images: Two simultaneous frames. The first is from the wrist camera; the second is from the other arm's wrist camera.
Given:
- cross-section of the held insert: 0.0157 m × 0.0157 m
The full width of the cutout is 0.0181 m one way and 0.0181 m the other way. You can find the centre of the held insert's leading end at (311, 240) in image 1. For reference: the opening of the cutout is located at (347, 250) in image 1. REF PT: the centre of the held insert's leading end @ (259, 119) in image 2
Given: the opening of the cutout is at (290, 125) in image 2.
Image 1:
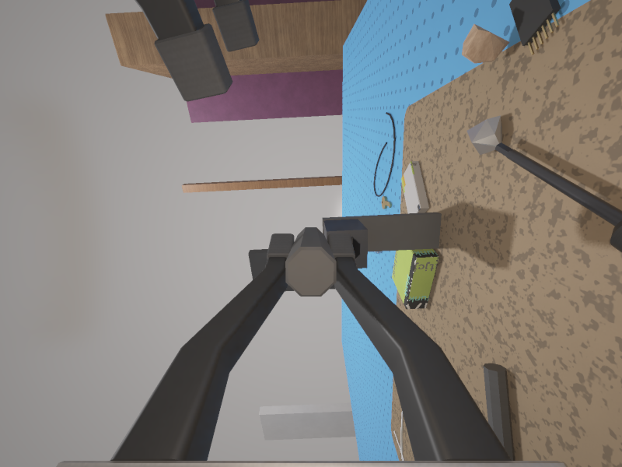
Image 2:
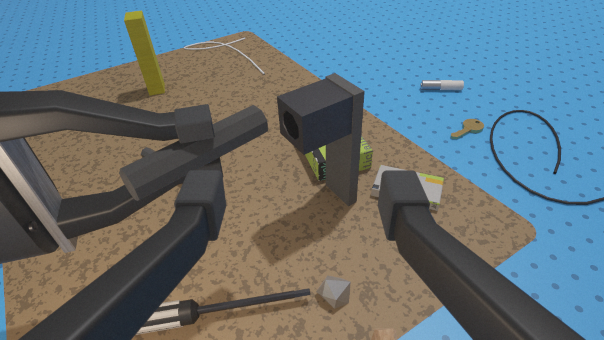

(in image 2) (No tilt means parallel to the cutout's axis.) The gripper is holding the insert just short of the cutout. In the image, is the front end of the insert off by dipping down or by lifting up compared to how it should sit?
up
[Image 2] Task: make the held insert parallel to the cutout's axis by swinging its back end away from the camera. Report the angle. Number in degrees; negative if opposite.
+6
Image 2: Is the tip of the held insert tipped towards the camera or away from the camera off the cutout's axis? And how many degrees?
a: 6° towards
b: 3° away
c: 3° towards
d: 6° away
d
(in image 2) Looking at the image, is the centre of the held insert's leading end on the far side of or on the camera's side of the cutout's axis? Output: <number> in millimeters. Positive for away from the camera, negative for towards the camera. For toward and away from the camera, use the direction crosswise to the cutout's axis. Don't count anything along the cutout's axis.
-28.3
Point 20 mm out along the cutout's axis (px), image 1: (351, 259)
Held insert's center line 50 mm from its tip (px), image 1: (310, 257)
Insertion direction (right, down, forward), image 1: [0.00, -0.25, 0.97]
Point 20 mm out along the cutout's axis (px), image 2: (262, 137)
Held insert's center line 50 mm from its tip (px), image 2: (175, 161)
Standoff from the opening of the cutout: 27.9 mm
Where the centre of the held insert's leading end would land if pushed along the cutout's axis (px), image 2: (303, 102)
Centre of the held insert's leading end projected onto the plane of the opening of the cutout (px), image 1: (310, 229)
